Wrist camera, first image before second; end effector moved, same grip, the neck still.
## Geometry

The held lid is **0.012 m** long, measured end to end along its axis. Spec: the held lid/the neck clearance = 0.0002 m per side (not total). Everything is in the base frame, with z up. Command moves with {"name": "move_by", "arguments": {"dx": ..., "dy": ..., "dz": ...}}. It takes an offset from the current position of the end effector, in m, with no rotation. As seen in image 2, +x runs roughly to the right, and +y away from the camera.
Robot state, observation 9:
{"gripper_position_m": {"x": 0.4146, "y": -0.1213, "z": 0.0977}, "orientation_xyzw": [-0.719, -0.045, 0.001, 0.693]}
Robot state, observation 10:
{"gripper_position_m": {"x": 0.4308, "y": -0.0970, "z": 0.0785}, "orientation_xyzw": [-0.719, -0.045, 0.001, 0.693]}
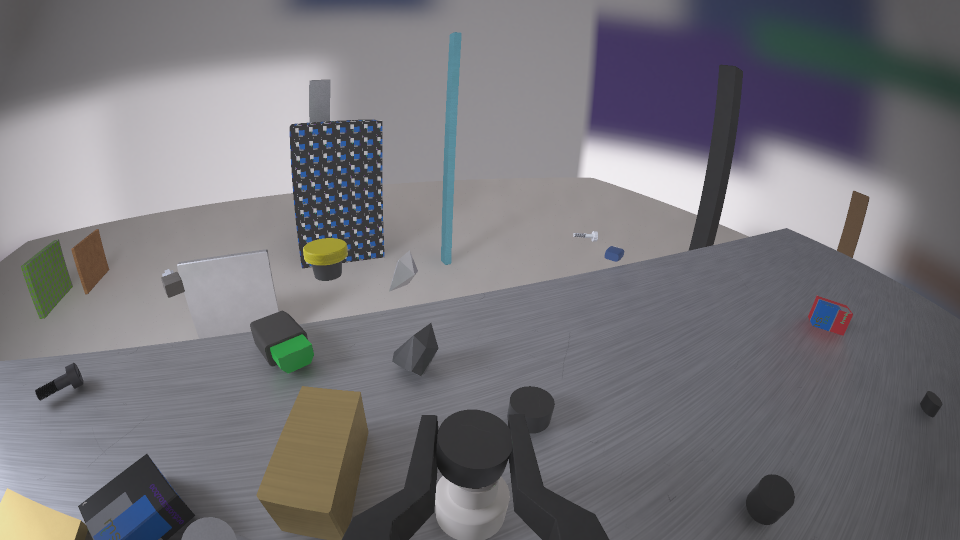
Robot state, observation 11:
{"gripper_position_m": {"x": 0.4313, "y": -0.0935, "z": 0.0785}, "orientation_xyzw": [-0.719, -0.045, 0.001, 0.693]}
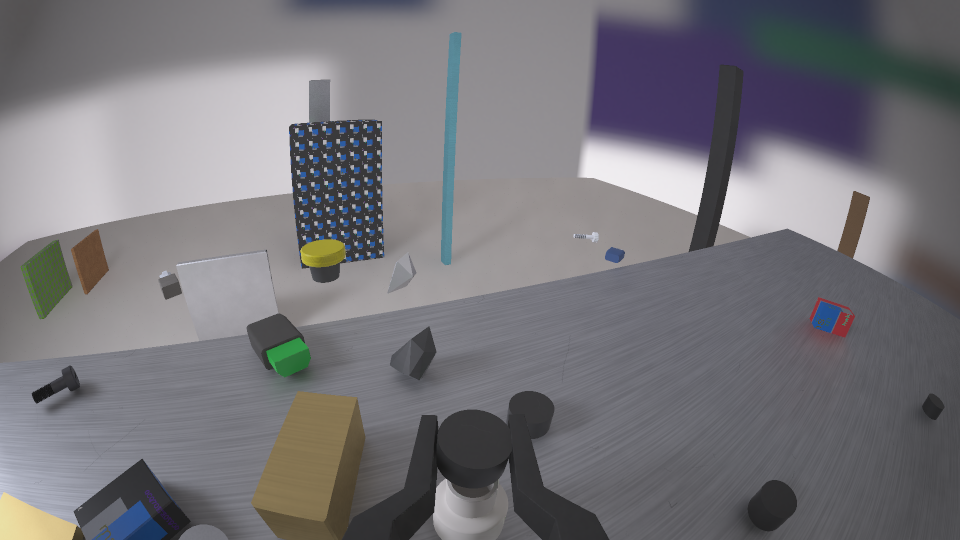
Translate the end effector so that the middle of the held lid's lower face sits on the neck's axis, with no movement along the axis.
{"name": "move_by", "arguments": {"dx": 0.0011, "dy": -0.0015, "dz": 0.0000}}

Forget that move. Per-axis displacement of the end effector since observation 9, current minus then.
{"x": 0.0167, "y": 0.0278, "z": -0.0192}
